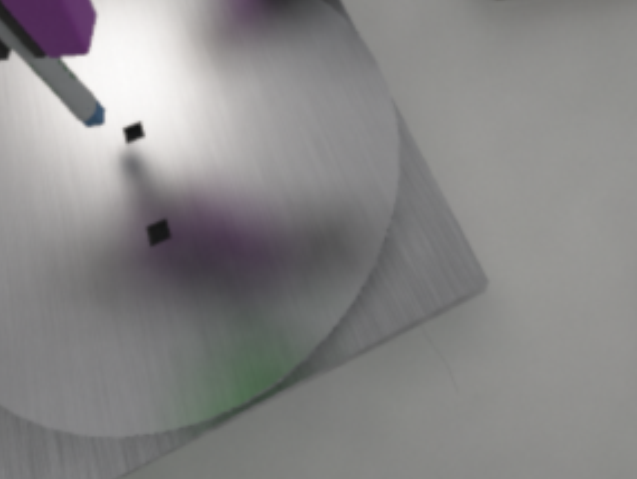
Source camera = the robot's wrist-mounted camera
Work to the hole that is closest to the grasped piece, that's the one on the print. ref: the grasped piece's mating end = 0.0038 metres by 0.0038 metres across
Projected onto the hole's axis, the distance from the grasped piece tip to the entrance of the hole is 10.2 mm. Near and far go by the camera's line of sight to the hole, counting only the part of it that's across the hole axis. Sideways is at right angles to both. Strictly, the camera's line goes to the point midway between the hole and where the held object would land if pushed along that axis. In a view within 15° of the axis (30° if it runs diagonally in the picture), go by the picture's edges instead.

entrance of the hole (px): x=133, y=132
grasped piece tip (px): x=96, y=118
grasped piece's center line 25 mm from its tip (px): x=48, y=65
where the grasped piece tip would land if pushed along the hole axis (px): x=112, y=136
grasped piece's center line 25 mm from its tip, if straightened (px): x=48, y=64
